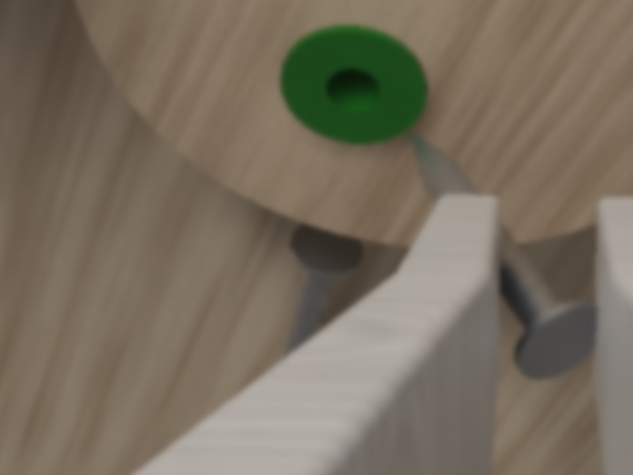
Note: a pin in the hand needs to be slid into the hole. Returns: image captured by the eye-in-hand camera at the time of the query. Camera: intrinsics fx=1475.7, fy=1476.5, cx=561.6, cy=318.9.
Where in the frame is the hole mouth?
(353, 90)
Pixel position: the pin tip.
(411, 134)
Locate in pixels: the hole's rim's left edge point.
(325, 86)
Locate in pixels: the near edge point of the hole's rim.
(355, 68)
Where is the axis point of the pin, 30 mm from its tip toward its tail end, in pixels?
(533, 303)
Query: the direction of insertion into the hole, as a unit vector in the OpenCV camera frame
[0.00, -0.76, 0.65]
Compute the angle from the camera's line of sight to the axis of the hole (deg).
41°
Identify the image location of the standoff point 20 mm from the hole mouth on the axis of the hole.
(337, 208)
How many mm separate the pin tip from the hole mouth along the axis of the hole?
4.4 mm
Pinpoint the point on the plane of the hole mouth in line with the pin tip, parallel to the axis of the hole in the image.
(414, 110)
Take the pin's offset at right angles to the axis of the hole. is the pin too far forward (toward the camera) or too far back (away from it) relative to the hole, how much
too far back, 2.0 mm
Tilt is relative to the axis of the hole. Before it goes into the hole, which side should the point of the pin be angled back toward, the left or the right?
It should be angled back toward the right.
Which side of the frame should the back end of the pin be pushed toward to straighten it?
Left
